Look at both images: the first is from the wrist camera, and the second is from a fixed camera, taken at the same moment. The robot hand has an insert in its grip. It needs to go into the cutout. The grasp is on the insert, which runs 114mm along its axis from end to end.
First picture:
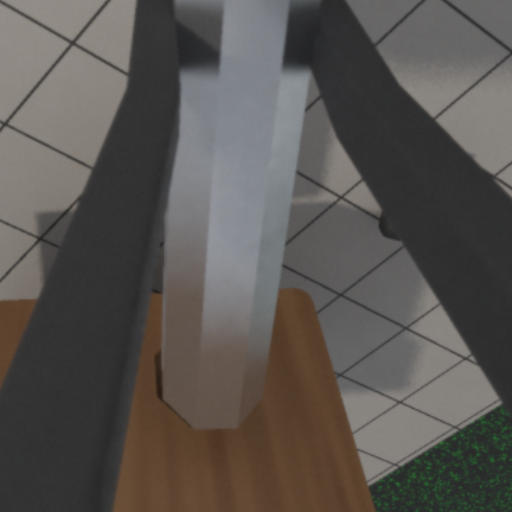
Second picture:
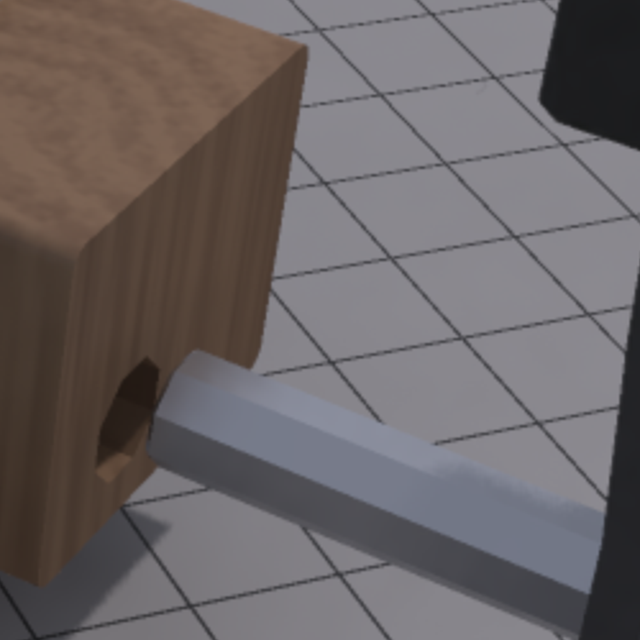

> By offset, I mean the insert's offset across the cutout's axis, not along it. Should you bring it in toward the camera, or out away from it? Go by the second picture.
Out away from it

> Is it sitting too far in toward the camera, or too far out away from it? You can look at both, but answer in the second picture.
Too far in toward the camera

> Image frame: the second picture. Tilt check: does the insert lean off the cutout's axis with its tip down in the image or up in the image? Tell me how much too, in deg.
Up, 0.5°

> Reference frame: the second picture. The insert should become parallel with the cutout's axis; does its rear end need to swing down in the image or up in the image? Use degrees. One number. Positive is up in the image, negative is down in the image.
0.5

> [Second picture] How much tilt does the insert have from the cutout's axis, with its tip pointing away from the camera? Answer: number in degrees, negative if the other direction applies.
-0.4

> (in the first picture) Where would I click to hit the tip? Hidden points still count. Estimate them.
(210, 381)

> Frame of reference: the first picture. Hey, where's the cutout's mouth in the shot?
(205, 373)

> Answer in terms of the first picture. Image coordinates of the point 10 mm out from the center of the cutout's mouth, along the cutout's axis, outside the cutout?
(207, 347)

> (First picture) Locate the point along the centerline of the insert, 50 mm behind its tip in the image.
(224, 219)

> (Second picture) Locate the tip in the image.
(172, 406)

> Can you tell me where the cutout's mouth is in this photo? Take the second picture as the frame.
(127, 420)

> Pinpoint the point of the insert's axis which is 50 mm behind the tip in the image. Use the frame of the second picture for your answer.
(421, 508)

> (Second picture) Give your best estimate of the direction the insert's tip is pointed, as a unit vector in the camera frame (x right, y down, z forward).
[-0.87, -0.38, 0.32]

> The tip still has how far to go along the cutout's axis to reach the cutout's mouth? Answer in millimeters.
8.4 mm

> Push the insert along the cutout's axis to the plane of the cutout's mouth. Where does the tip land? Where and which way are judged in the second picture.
(131, 389)

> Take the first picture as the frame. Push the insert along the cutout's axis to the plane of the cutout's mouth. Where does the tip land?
(208, 403)

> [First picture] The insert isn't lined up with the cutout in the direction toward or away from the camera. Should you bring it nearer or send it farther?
Farther

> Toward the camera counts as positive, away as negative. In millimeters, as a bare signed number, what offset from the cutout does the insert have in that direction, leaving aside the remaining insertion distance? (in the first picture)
6.7

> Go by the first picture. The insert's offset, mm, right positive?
1.3 mm

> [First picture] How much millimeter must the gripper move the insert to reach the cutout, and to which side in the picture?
1.3 mm to the left
